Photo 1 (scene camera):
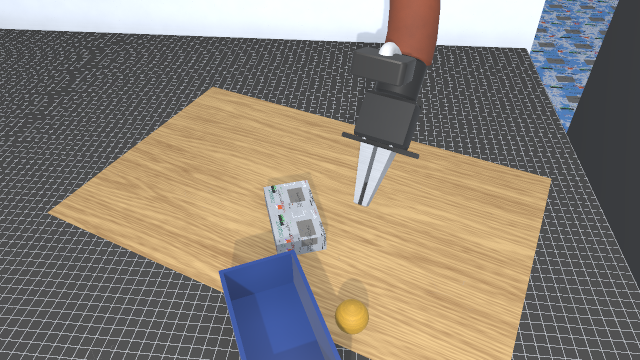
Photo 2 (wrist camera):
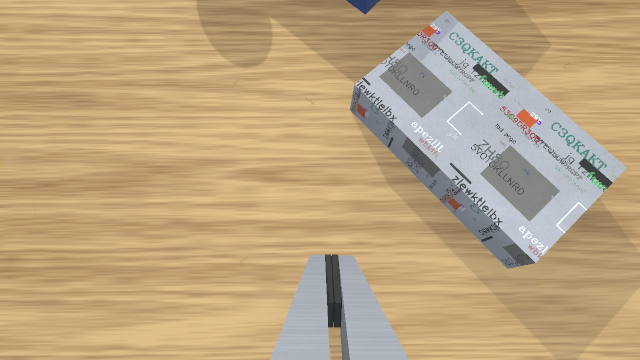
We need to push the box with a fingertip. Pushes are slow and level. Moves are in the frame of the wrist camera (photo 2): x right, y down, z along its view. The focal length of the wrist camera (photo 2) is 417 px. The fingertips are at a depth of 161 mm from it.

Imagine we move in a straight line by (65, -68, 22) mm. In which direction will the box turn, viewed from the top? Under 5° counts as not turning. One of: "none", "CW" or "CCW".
CW

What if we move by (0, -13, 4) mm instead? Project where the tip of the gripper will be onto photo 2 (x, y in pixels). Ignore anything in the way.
(330, 229)

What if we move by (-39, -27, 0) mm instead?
(230, 195)
